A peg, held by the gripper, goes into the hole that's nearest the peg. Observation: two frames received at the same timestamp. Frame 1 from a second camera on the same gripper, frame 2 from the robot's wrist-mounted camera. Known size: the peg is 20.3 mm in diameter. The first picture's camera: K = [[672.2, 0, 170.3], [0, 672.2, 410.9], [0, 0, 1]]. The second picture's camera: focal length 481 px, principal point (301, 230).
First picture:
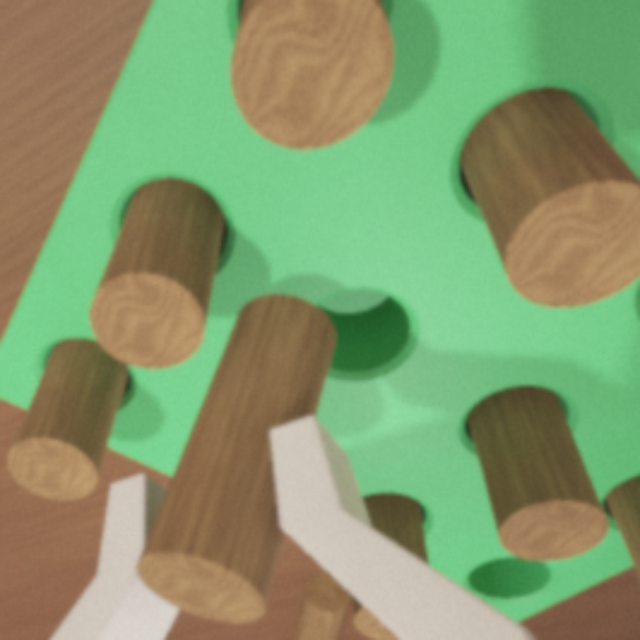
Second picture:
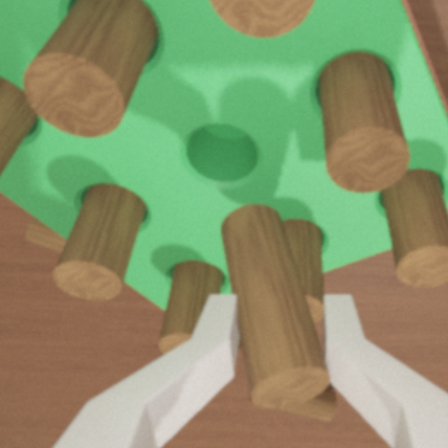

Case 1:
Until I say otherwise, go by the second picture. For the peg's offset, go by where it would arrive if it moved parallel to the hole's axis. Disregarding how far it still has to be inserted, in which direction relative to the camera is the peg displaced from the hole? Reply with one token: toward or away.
away
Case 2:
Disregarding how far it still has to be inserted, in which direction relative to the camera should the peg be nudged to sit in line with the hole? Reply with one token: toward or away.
toward
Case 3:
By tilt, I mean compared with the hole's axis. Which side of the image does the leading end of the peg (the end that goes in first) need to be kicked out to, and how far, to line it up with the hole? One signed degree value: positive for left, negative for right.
-13°
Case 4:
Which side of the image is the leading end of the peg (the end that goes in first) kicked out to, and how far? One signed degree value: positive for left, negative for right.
13°
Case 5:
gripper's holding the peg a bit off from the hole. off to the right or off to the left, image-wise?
to the right
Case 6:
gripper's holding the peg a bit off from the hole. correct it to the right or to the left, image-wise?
to the left
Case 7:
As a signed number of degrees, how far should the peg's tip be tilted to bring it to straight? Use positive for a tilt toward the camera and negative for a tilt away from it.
+3°
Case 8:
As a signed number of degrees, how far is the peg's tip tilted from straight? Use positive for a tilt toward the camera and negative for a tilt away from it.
-3°
